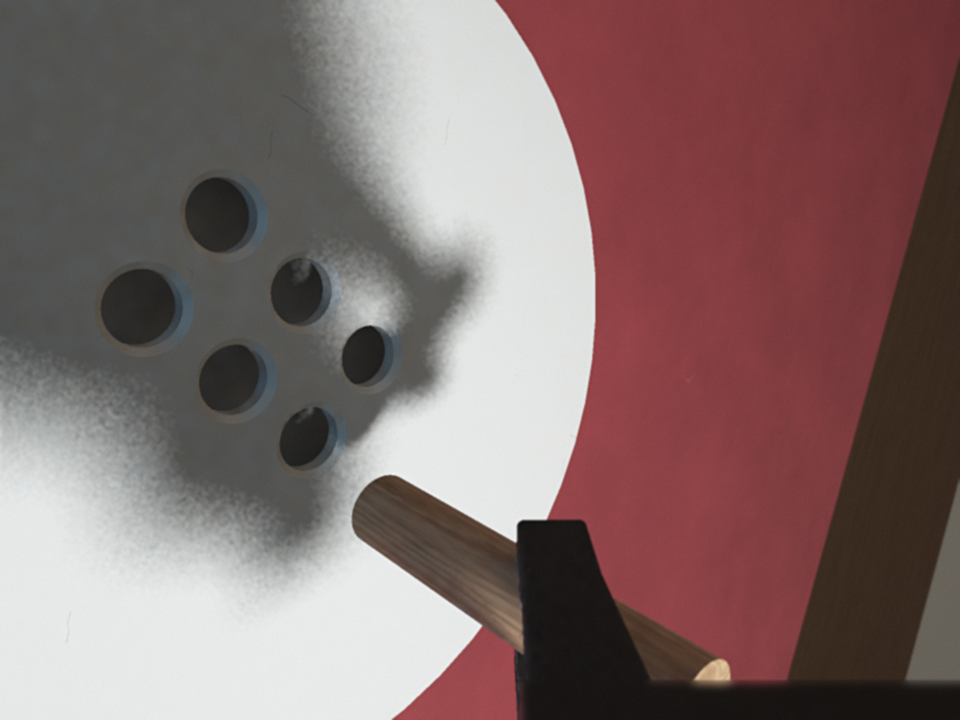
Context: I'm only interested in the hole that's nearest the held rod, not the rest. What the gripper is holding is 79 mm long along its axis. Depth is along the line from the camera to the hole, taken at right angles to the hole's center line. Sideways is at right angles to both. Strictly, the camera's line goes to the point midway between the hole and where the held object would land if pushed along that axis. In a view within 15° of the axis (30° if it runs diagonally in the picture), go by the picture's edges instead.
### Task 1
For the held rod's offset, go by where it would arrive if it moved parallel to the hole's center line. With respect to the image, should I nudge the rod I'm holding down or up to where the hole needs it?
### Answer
up

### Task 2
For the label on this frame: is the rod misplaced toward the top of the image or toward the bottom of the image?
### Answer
Bottom

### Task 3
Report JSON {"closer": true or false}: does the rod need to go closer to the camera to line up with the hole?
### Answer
{"closer": true}

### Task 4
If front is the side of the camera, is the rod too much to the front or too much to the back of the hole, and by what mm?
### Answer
Too much to the back, 4.2 mm.

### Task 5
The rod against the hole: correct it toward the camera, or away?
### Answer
toward the camera

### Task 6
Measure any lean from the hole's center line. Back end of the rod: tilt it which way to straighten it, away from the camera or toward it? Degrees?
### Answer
Toward the camera, 2°

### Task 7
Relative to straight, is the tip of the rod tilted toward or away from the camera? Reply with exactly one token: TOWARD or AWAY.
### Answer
TOWARD

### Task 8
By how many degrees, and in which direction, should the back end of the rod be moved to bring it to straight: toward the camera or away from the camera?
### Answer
2°, toward the camera

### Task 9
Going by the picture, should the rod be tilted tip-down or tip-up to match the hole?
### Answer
tip-down
